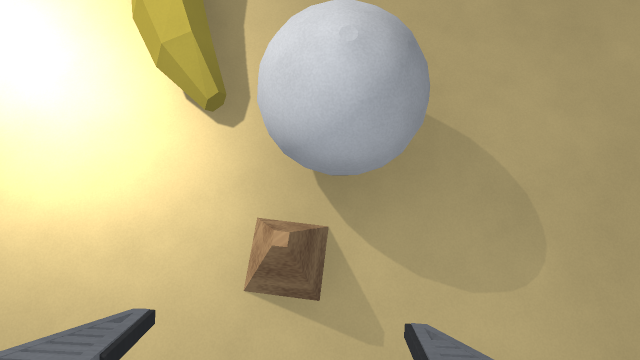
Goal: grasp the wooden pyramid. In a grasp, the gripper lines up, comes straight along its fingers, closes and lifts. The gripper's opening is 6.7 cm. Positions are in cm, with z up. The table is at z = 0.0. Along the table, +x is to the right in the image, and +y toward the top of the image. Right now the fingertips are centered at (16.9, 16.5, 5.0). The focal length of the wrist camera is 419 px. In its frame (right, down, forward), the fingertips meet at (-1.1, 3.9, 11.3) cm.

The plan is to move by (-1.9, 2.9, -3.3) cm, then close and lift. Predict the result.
It's held firmly, and lifts cleanly.

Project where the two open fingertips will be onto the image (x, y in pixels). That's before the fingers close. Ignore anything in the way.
(146, 238) and (328, 248)
